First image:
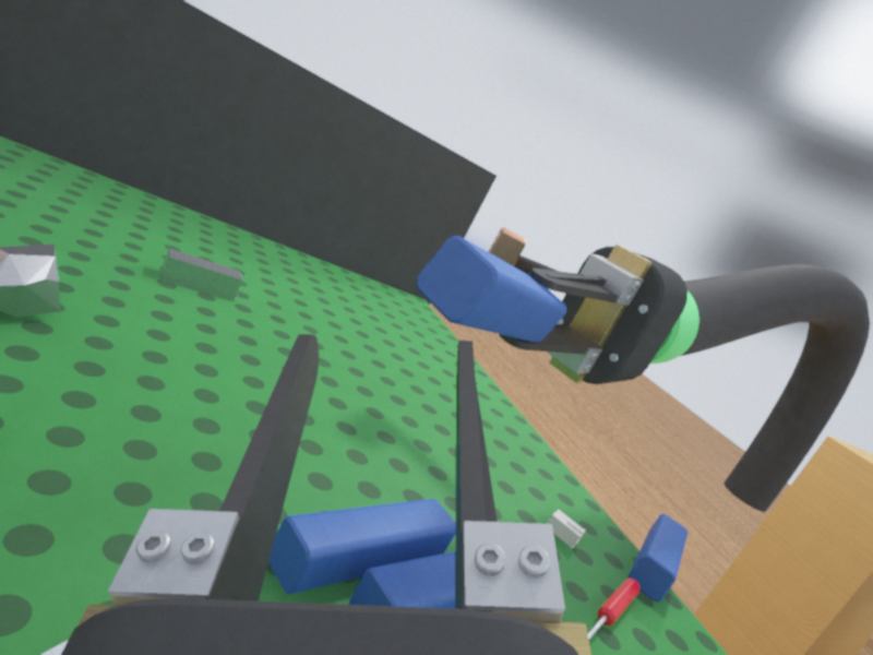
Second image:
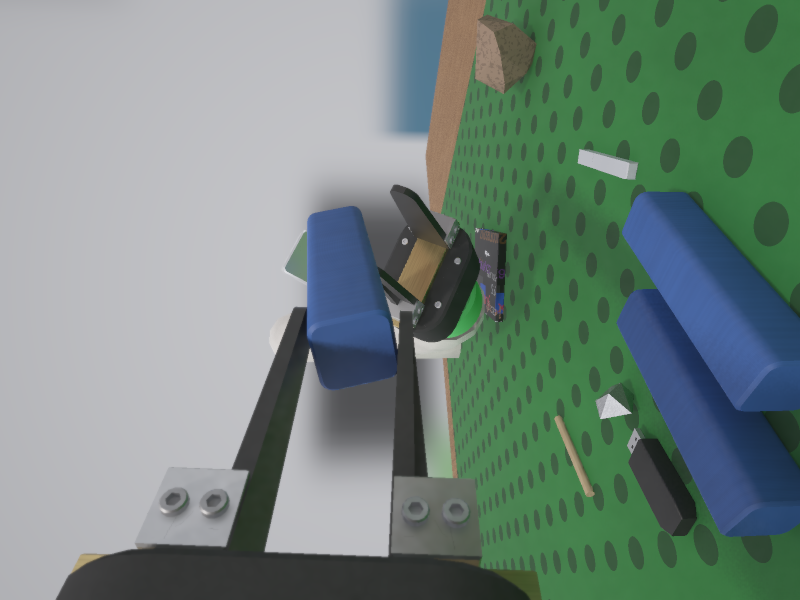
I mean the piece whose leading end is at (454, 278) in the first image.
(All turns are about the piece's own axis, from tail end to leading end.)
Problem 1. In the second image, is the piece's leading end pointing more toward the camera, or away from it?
Away
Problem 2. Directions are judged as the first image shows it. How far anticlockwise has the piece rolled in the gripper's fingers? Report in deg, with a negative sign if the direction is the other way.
-10.4
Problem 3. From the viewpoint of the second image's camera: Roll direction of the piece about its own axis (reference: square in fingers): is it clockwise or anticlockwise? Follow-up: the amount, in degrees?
Anticlockwise, 10.4°
